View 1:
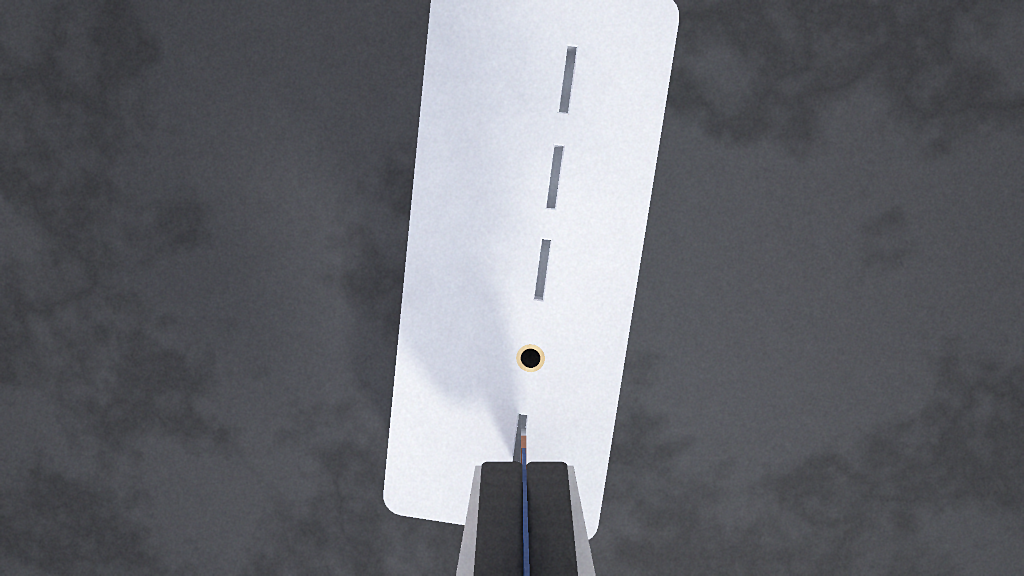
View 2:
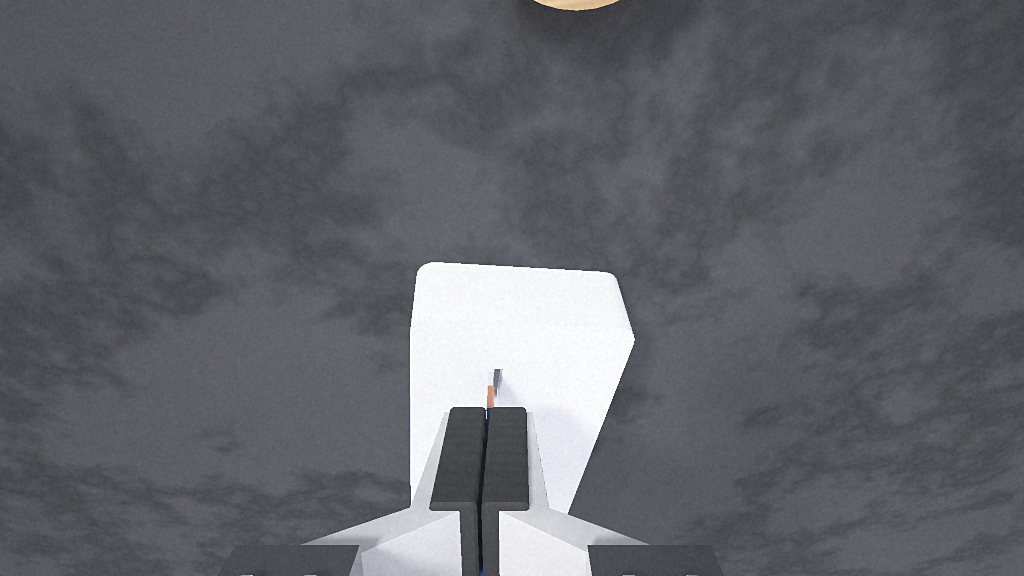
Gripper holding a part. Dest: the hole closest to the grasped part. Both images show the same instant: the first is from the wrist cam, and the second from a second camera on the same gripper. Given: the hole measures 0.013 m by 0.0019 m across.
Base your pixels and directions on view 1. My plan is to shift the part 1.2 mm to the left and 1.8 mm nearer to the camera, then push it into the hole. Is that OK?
Not yet. Tilt the part's back end 4 degrees to the left, pivoting on its leading end. Twist it 7 degrees clockwise, as seen from its back end. Then make that move, and push it straight in.

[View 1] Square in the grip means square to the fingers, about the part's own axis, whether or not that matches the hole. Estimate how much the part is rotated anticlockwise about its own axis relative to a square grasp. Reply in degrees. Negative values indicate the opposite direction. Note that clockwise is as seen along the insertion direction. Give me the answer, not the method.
0

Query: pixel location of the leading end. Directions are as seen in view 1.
[523, 454]

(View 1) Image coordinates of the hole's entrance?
[519, 442]

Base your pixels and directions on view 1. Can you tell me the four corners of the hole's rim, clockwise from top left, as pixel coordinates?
[518, 414], [527, 415], [519, 470], [511, 468]

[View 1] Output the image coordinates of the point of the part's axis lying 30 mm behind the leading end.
[525, 535]

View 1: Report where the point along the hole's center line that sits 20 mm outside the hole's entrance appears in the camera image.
[512, 487]

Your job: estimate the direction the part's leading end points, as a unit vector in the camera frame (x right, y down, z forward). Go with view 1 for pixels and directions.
[0.00, -0.14, 0.99]

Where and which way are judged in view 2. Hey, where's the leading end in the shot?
[491, 388]

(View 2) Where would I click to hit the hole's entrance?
[496, 387]

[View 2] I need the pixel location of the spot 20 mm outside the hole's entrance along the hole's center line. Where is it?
[499, 462]

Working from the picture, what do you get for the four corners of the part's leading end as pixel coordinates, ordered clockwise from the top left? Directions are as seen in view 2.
[488, 371], [493, 371], [495, 404], [490, 404]

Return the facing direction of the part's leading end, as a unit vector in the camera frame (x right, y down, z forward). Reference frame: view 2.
[0.00, -0.66, 0.75]

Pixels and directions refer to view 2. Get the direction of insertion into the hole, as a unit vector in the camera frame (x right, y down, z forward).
[-0.06, -0.66, 0.75]

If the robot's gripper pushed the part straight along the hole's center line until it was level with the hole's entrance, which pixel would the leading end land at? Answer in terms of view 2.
[491, 382]

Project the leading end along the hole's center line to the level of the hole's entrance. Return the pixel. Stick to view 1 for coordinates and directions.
[523, 450]
